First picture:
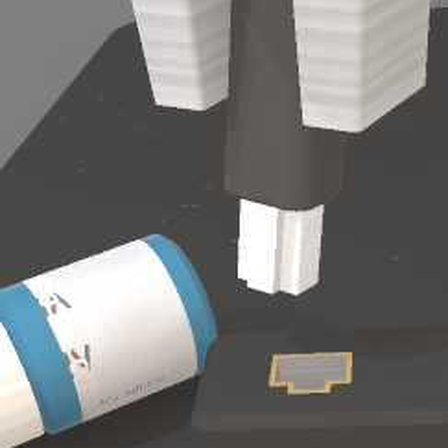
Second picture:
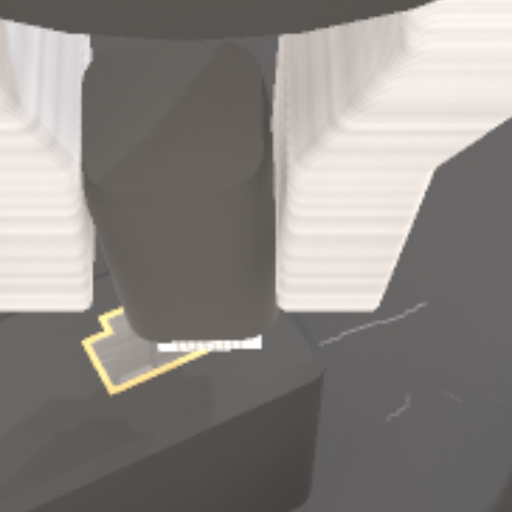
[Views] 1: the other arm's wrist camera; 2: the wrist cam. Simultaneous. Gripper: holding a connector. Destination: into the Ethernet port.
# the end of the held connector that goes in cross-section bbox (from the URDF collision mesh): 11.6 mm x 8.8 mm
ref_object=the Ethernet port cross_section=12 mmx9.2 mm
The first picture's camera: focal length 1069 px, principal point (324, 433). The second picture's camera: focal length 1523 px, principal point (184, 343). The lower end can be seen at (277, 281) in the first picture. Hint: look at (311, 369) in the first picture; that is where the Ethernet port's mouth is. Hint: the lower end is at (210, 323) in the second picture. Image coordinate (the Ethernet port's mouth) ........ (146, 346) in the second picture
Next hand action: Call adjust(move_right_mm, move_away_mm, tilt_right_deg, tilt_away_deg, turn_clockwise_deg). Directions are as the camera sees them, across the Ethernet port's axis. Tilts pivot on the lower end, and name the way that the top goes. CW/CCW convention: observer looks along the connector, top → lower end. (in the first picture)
adjust(3.7, -8.5, -11, -9, -27)
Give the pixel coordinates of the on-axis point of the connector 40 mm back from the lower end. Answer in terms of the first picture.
(292, 29)
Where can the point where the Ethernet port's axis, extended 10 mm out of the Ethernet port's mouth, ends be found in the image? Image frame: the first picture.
(305, 320)
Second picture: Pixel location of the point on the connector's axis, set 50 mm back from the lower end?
(174, 132)
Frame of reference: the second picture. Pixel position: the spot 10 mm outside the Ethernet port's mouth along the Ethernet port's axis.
(142, 301)
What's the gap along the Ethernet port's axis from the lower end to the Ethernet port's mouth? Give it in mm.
12.6 mm
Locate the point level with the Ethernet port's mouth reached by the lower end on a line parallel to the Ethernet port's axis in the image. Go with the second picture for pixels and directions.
(211, 379)
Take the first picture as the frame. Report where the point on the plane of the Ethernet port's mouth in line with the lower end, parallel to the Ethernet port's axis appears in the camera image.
(286, 342)
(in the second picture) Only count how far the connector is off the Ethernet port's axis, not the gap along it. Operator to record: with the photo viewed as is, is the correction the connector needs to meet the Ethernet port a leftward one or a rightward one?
Leftward
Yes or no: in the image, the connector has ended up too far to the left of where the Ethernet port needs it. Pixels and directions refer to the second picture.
No
